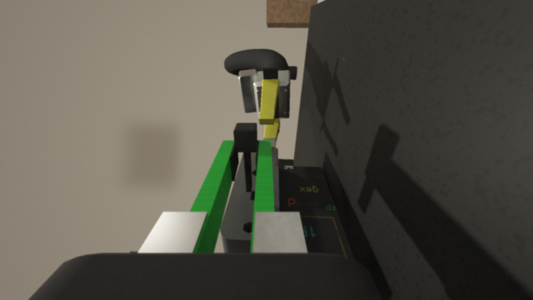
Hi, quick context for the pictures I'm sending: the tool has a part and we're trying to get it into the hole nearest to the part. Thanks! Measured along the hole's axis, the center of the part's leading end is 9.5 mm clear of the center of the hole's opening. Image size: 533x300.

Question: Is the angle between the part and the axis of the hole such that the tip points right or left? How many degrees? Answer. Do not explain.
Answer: right, 1°

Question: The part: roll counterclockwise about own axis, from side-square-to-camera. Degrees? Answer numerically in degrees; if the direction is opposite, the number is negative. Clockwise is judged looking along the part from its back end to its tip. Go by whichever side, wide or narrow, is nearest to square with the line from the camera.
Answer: -7

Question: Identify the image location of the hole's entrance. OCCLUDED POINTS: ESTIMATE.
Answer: (254, 195)

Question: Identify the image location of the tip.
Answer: (249, 188)

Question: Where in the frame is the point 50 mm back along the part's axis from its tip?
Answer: (246, 138)

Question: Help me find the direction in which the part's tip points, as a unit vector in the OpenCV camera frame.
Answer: [0.00, 0.88, 0.48]

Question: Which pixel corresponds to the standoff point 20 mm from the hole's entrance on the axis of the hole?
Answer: (253, 178)

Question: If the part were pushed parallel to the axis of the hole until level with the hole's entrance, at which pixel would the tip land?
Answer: (249, 195)
